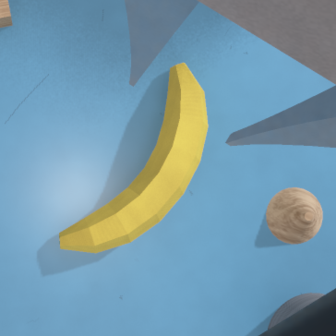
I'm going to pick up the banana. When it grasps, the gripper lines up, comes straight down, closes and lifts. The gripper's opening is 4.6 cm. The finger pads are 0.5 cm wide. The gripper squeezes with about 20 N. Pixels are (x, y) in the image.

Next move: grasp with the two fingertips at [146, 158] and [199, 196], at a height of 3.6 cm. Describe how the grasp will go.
The fingers miss it, and close on air.
